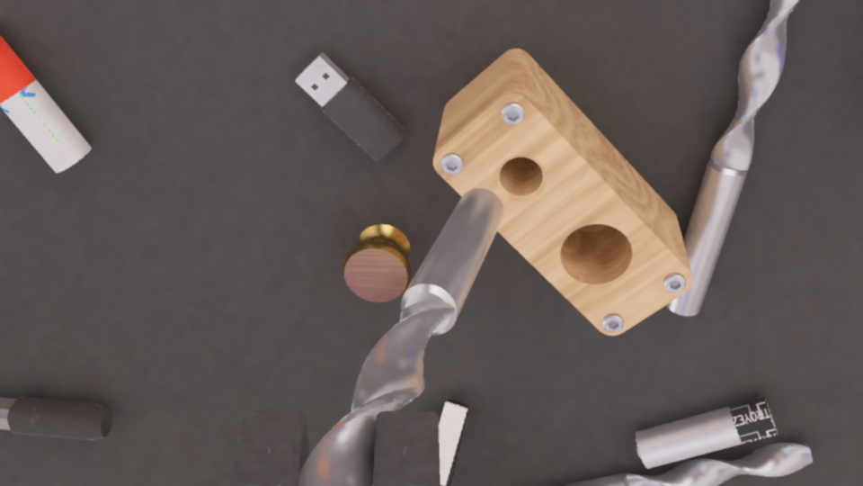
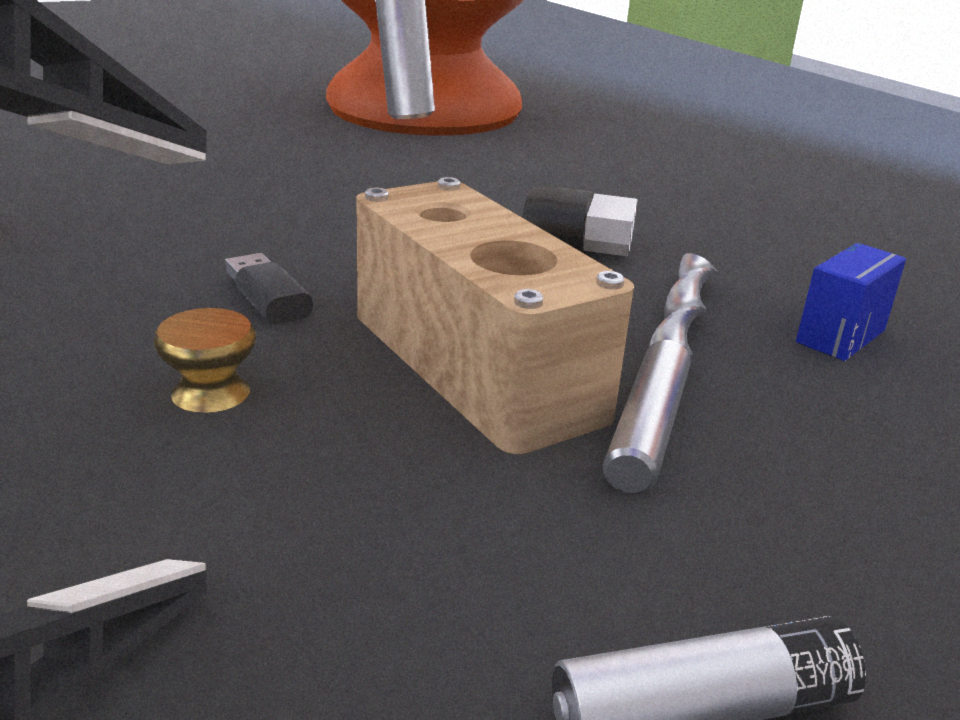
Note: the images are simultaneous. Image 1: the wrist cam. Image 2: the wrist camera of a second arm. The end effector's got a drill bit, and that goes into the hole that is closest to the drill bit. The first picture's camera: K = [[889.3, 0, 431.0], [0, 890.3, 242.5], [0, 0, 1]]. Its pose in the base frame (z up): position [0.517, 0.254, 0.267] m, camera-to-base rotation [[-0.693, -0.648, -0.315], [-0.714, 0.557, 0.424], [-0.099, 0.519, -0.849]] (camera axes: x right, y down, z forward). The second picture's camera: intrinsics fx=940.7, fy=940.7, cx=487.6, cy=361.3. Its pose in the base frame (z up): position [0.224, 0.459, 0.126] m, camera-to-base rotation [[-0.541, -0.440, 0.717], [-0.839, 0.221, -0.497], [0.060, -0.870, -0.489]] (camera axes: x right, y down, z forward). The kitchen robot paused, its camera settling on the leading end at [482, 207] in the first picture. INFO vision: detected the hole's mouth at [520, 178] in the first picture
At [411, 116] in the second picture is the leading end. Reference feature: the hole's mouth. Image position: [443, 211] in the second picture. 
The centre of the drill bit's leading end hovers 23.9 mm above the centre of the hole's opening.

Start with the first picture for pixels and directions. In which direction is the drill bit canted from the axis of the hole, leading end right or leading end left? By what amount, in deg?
9° right

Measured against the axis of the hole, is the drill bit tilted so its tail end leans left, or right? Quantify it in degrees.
9° left

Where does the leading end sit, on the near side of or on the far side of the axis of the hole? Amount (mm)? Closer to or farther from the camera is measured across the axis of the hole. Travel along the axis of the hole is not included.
2.9 mm to the near side

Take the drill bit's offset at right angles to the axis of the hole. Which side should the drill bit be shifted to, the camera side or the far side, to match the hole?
The far side, 2.9 mm.

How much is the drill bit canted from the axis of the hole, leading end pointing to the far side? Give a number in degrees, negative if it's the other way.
6

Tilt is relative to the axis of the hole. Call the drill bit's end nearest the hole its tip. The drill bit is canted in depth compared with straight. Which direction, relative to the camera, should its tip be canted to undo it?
Toward the camera
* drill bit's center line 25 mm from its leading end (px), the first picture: [461, 247]
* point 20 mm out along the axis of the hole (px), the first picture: [519, 212]
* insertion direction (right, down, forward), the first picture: [0.10, -0.52, 0.85]
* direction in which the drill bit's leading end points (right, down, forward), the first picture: [0.25, -0.42, 0.87]
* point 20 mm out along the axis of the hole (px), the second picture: [445, 138]
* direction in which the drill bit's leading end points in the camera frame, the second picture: [0.07, 0.92, 0.37]
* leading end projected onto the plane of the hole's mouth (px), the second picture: [410, 203]
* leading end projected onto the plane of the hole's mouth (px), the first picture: [486, 167]

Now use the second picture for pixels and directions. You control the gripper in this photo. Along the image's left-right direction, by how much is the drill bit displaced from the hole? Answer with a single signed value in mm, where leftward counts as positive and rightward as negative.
+9.0 mm
